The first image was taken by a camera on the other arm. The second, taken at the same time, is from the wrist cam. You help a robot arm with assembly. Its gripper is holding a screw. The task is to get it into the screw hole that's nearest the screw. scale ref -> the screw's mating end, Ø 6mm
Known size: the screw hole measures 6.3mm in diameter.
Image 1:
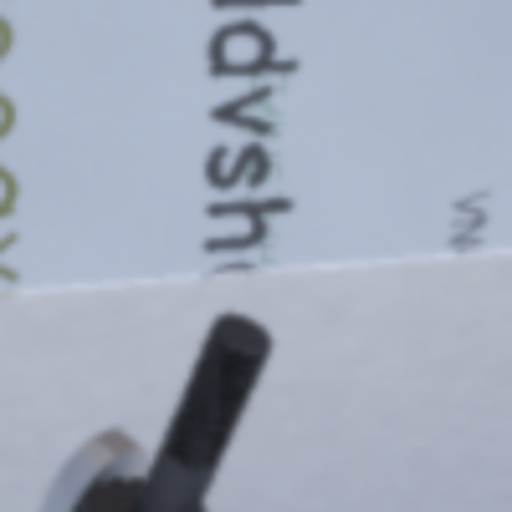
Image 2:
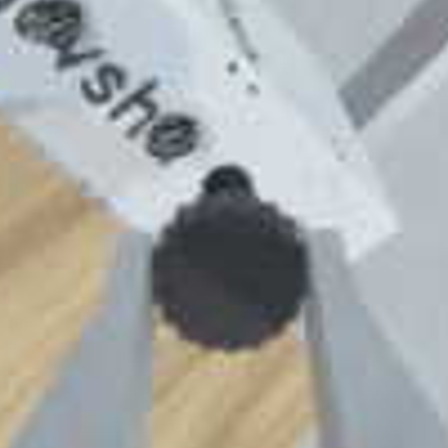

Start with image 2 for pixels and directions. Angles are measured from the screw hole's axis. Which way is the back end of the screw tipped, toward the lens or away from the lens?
Toward the lens
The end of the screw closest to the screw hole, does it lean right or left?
It leans right.
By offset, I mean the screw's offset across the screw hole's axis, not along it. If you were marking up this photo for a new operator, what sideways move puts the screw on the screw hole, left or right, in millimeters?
Left, 4.1 mm
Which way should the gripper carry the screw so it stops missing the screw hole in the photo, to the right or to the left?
It should carry it to the left.
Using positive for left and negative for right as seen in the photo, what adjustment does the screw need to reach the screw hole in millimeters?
+4.1 mm
